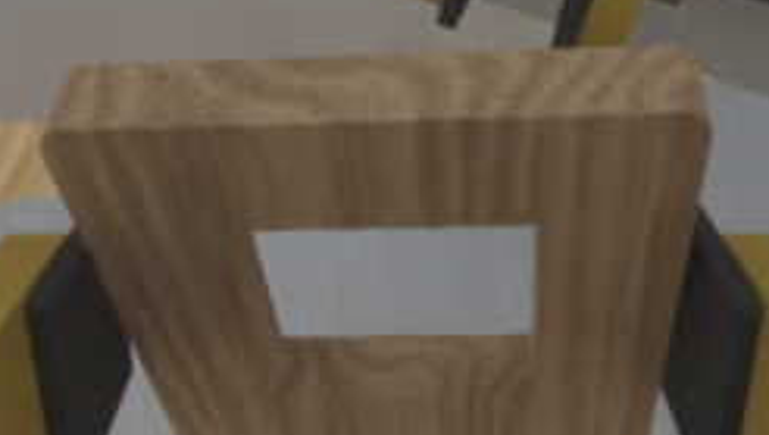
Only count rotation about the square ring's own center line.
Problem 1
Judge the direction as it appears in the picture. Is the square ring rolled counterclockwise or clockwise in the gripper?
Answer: Counterclockwise

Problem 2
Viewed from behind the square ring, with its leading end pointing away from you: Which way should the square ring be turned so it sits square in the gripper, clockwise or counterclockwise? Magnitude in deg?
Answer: 5° clockwise

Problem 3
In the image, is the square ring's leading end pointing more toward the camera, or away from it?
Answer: Away

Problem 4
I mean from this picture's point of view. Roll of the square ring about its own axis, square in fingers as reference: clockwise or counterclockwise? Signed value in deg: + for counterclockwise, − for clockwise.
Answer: +5
